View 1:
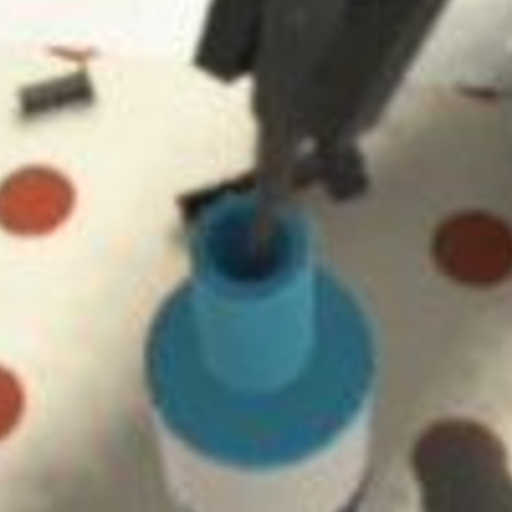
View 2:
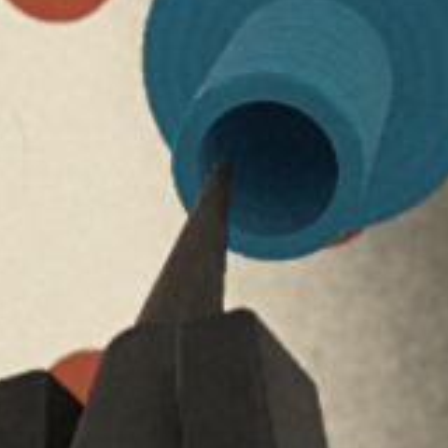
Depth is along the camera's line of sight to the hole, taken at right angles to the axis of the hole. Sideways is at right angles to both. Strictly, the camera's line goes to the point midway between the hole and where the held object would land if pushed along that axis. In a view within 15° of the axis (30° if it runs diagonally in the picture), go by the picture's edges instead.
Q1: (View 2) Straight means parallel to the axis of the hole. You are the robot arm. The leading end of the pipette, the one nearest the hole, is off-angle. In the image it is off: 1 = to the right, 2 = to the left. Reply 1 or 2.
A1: 2
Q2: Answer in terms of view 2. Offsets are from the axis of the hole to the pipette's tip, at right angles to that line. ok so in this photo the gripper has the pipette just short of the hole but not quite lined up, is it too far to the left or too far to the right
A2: too far to the left
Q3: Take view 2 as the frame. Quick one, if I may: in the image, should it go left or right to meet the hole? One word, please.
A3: right
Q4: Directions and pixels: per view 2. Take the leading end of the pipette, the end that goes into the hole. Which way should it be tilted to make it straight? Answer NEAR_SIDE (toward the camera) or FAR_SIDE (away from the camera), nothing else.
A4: FAR_SIDE
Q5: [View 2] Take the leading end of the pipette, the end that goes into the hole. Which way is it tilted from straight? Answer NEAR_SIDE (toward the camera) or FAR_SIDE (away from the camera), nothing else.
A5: NEAR_SIDE
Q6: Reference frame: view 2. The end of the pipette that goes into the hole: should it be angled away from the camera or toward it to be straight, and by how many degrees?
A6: Away from the camera, 10°
